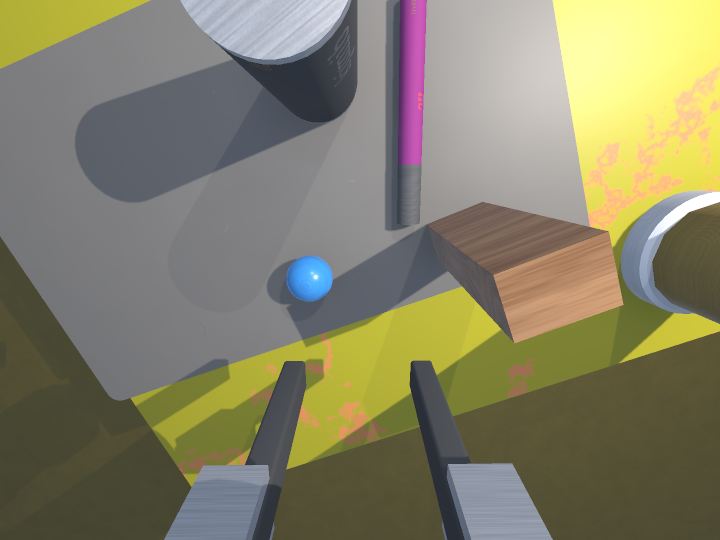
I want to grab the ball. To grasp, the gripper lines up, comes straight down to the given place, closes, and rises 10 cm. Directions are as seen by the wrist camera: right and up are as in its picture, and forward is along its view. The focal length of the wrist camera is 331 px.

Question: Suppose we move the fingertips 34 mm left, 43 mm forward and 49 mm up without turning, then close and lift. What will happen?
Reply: It slips out of the fingers as they lift.

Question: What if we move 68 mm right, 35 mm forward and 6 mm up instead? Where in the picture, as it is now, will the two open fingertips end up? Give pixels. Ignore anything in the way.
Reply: (418, 348) and (505, 348)

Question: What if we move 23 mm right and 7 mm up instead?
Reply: (346, 362) and (450, 362)
